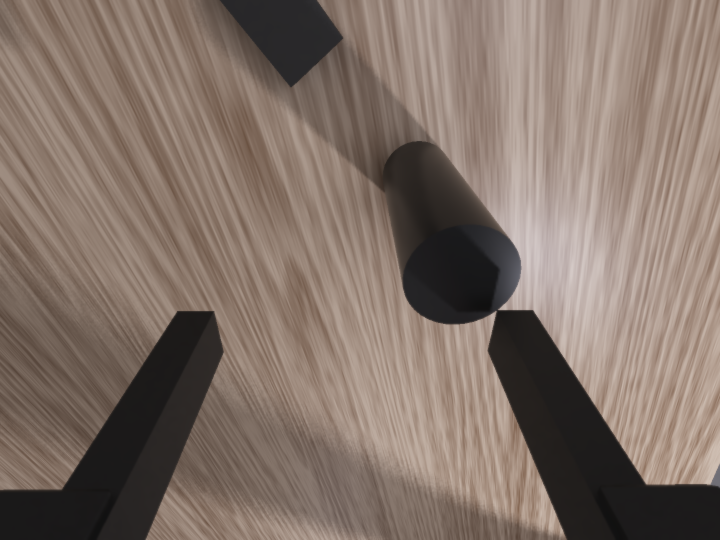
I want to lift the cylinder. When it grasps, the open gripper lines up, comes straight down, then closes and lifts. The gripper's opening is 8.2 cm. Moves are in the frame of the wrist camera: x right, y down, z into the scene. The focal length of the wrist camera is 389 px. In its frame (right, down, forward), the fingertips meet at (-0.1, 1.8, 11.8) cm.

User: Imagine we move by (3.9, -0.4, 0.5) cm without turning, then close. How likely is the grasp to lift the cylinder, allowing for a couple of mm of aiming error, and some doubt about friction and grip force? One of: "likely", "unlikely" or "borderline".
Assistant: unlikely

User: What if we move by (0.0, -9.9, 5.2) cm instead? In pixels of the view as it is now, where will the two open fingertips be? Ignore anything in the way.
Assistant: (263, 82) and (451, 83)

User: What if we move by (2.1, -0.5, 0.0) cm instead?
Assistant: (290, 311) and (559, 310)

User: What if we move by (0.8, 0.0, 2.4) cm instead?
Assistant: (266, 319) and (491, 318)

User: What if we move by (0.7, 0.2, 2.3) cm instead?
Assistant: (263, 326) and (489, 325)

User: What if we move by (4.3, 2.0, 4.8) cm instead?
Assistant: (360, 357) and (552, 356)

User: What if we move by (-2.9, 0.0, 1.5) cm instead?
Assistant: (150, 322) and (390, 321)
